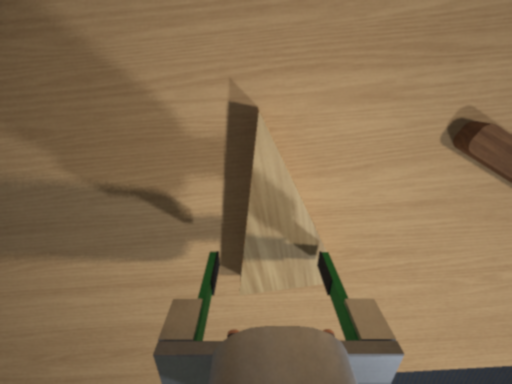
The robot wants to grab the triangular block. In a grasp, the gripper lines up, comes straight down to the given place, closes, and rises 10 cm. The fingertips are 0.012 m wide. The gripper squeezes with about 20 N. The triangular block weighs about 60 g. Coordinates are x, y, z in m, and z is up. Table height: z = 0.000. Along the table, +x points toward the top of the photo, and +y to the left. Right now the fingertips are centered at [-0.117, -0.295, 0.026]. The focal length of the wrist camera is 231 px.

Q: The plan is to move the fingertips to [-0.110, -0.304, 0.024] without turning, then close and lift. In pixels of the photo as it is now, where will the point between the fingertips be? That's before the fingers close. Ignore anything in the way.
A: [282, 247]

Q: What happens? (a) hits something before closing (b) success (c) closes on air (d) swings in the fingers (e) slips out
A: c

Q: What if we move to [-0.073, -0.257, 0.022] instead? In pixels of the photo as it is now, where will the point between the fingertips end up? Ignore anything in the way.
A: [206, 196]
